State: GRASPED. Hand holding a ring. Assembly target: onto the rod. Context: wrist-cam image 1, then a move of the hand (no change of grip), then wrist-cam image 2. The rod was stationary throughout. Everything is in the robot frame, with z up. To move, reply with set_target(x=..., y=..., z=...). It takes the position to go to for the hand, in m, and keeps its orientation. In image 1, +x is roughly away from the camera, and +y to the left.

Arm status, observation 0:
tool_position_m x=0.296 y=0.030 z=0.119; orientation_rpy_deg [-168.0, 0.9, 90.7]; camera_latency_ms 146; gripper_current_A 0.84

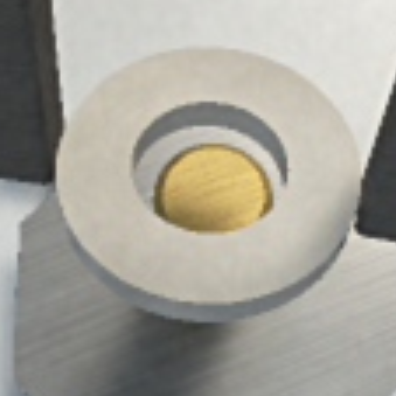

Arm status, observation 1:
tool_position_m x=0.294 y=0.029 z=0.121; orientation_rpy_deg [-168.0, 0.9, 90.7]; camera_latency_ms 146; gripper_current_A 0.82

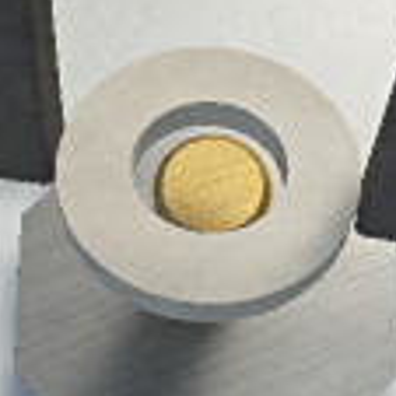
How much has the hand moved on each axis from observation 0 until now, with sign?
x=-0.002 y=-0.001 z=0.002
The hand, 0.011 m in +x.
set_target(x=0.305, y=0.029, z=0.121)
